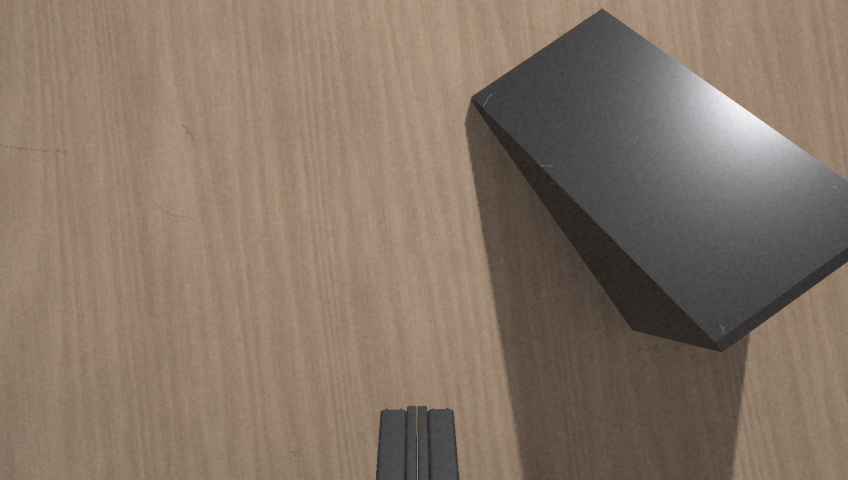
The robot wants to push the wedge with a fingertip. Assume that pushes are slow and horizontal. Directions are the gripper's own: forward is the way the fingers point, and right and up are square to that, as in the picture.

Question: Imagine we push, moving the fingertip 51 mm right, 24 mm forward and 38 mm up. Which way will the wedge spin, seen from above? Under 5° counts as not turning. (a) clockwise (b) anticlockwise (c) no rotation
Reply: c

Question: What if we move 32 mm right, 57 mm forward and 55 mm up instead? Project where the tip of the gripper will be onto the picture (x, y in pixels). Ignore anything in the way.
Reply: (546, 81)

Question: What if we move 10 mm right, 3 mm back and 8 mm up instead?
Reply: (473, 410)

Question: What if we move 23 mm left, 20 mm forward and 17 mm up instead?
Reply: (309, 300)
